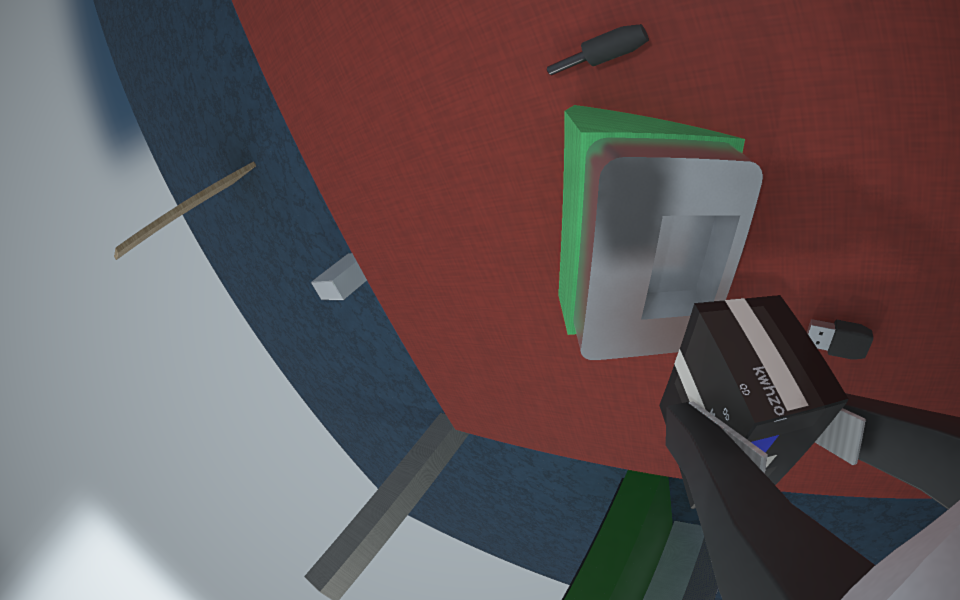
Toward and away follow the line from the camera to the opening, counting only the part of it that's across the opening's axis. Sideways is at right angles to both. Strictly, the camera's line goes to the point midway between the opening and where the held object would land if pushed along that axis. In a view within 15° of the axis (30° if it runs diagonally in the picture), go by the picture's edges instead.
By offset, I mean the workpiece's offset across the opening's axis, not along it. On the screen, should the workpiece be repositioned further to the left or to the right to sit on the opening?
It should be repositioned further to the right.

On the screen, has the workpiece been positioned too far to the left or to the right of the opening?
It has been positioned too far to the left.
